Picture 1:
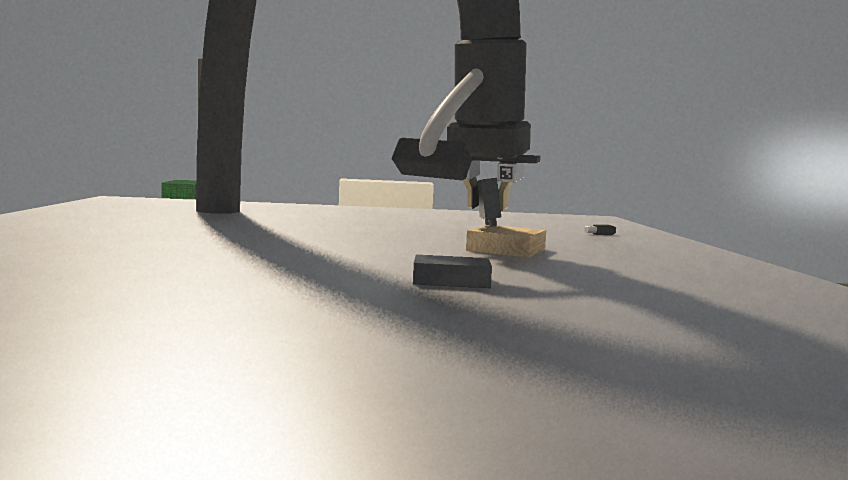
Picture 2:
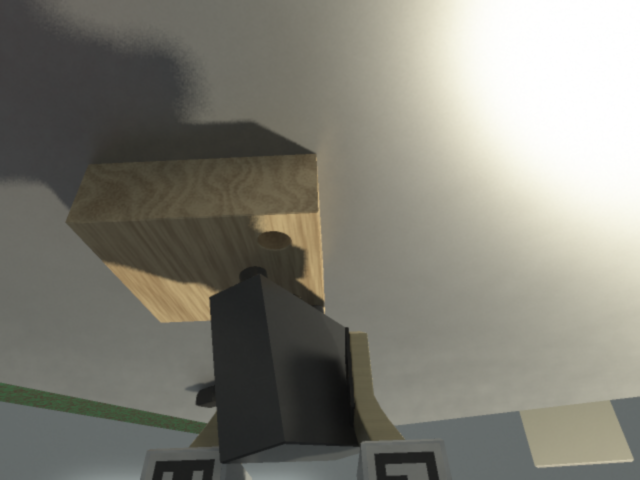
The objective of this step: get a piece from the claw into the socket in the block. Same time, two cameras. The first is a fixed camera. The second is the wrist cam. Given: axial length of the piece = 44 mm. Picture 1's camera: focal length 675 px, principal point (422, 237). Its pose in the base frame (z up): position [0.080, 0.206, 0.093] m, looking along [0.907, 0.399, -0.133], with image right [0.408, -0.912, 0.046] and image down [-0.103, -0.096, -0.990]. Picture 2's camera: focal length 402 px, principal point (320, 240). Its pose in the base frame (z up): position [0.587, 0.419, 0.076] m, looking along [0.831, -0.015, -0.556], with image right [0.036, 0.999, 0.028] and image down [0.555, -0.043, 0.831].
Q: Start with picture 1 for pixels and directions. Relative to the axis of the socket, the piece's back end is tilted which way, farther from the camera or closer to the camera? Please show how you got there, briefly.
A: If it were straight, the piece would be seen about 84° from end-on
It's seen about 87° from end-on
Its back end leans 87 - 84 = 3° farther from the camera, so its leading end points closer to the camera
Answer: farther

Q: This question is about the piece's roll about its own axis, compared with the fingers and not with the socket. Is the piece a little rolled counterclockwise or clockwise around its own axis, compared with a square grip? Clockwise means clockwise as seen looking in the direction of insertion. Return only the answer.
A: counterclockwise

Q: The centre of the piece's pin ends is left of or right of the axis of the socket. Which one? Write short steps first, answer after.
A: Leading end at (491, 225), socket at (489, 228)
Gap along the axis ≈ 2.5 mm
Pushed straight in, it lands at (491, 227)
Its miss has a component of 1.9 px right
Scale that way ≈ 1.05 px/mm
Offset = 1.9 / 1.05 = 1.8 mm
Answer: right

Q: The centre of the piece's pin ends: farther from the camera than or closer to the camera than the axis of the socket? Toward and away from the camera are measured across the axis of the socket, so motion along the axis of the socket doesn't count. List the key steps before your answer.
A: Picture 1: leading end at (491, 225), socket at (489, 228)
Picture 2: leading end at (285, 292), socket at (281, 274)
Let g be the gap along the axis, d the offset away from picture 1's camera, and s the offset to the right in picture 1
s ≈ 1.8 mm
In picture 1 it looks 3.3 mm out along the axis: 0.99 g + 0.11 d = 3.3
In picture 2 it looks 1.4 mm across the axis (right is positive): 0.43 d - 0.9 s = 1.4
Solving: g = 2.6 mm, d = 7.0 mm
Answer: farther

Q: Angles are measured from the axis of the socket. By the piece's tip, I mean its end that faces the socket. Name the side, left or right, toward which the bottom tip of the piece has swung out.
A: right

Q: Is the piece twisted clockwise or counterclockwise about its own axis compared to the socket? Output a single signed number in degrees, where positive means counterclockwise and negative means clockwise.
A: 25
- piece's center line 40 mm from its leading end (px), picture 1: (486, 183)
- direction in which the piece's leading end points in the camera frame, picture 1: [0.12, 0.99, 0.06]
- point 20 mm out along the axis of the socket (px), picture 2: (279, 340)
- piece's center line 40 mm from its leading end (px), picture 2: (312, 435)
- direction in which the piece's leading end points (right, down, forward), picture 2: [-0.21, -0.81, 0.55]
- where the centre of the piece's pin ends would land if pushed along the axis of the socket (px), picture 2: (285, 285)
